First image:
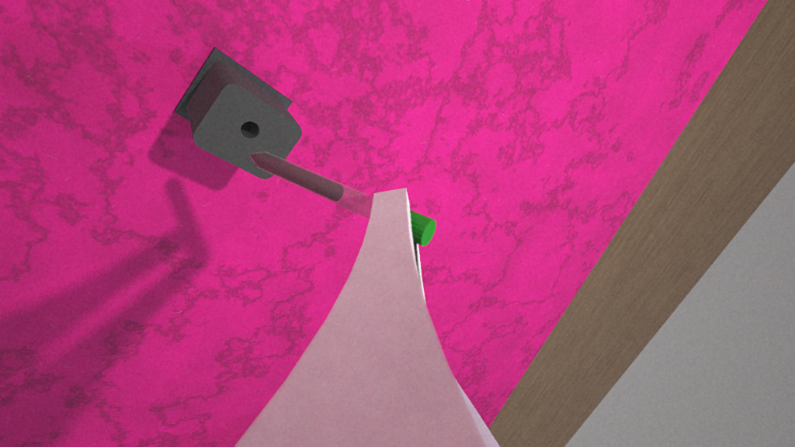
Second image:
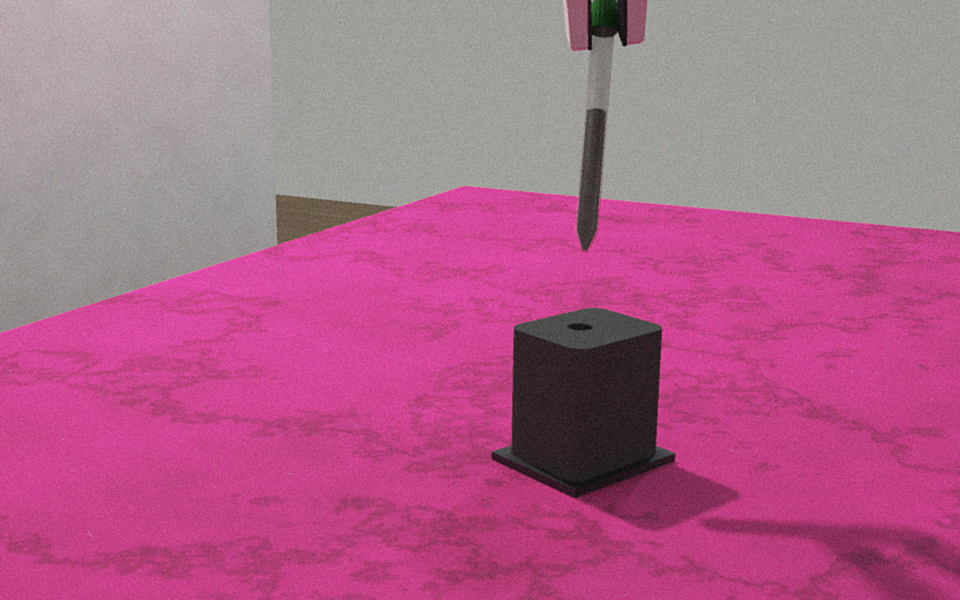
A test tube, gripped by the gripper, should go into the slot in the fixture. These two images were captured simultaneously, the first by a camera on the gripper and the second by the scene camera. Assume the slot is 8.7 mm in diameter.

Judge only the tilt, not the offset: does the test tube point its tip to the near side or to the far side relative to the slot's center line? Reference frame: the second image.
Near side
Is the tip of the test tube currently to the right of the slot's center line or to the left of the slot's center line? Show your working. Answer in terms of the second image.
Tip at (584, 252), slot at (580, 326)
Gap along the axis ≈ 27.6 mm
Pushed straight in, it lands at (582, 330)
Its miss has a component of 1.8 px right
Scale that way ≈ 2.89 px/mm
Offset = 1.8 / 2.89 = 0.6 mm
Answer: Right
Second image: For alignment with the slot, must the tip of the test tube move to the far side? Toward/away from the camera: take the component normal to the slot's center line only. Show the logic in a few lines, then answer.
The second image: tip at (584, 252), slot at (580, 326)
The first image: tip at (251, 155), slot at (250, 130)
Let g be the gap along the axis, d the offset away from the second image's camera, and s the offset to the right in the second image
s ≈ 0.6 mm
In the second image it looks 25.3 mm out along the axis: 0.96 g + 0.28 d = 25.3
In the first image it looks -4.3 mm across the axis (right is positive): 0.98 d - 0.21 s = -4.3
Solving: g = 27.6 mm, d = -4.3 mm
Answer: Yes
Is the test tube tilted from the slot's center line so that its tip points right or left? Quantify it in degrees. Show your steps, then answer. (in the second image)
Tip at (584, 252)
50 mm back along its center line: (596, 115)
If it were straight, that would be at (589, 103)
The difference has a component of 6.9 px right
At about 2.96 px/mm, that's 6.9 / 2.96 = 2.3 mm
Its back end leans asin(2.3 / 50) = 3° that way, so its tip points left
Answer: Left, 3 degrees
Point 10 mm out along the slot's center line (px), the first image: (253, 137)
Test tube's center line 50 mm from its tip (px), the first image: (335, 192)
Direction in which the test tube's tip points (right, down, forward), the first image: [-0.82, -0.37, 0.44]
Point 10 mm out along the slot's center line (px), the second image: (581, 299)
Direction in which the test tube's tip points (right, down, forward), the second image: [-0.10, 0.97, -0.23]
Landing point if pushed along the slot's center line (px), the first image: (241, 133)
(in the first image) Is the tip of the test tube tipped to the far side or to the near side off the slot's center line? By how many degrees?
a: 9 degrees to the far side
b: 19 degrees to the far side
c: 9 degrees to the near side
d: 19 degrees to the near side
c
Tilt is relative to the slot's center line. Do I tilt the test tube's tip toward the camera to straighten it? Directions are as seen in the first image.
No.
